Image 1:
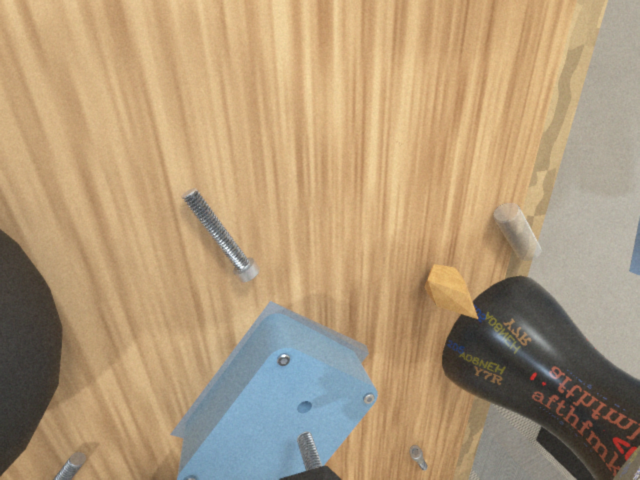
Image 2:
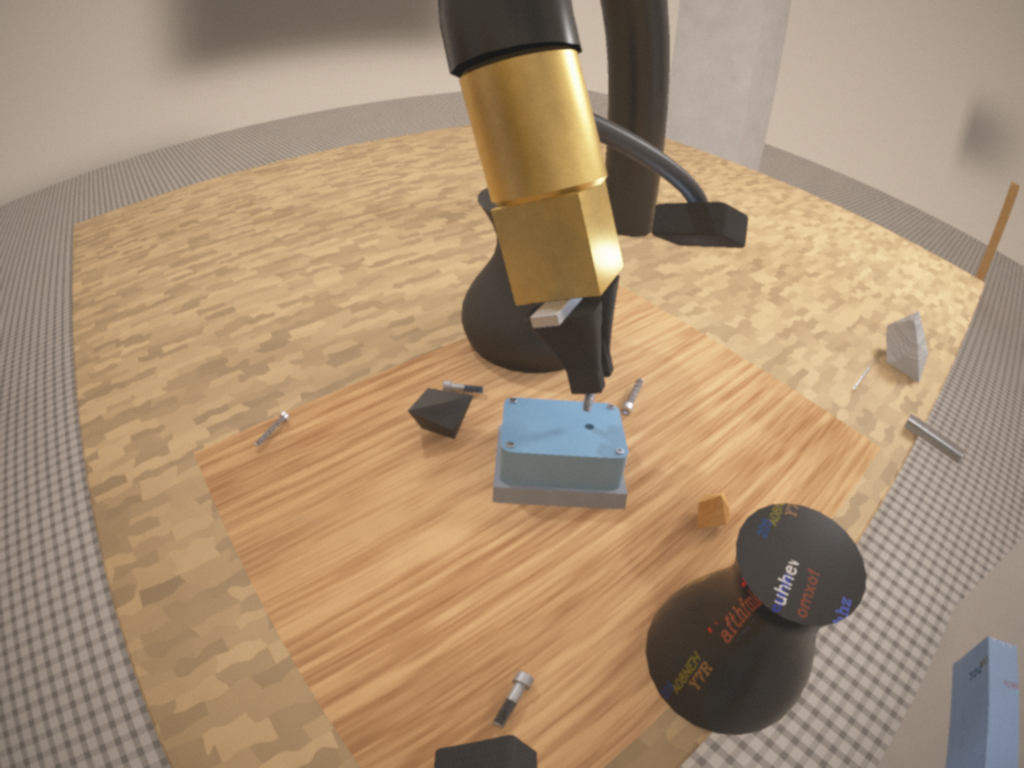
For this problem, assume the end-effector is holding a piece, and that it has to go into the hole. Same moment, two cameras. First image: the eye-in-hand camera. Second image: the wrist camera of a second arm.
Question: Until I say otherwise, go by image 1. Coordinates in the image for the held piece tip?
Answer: (304, 436)

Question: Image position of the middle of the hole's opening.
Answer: (304, 407)

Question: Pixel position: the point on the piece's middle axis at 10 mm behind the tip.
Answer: (312, 462)

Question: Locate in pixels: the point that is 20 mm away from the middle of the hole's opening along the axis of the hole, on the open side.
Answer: (317, 452)

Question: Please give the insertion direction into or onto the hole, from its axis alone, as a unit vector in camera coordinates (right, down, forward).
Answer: [-0.28, -0.31, 0.91]

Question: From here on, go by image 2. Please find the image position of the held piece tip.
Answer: (587, 409)

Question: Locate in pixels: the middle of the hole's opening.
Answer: (589, 426)

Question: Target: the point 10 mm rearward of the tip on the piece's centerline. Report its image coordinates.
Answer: (589, 395)

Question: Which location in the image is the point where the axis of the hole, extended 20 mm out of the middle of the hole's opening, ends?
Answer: (593, 399)

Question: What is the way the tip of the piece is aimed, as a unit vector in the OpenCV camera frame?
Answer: [-0.06, 0.81, 0.58]

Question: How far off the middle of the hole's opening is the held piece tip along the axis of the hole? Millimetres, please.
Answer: 11.8 mm

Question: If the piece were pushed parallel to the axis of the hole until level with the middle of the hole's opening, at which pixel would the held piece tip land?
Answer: (584, 425)

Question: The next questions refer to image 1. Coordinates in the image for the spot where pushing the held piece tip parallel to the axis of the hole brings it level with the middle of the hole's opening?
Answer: (297, 411)

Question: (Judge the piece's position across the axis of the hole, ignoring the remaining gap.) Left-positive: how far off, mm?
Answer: 3.1 mm

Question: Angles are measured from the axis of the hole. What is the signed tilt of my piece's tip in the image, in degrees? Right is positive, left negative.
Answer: -3°

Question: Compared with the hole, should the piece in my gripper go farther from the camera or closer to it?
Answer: It should go closer to the camera.

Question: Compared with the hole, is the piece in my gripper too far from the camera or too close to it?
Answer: It's too far from the camera.
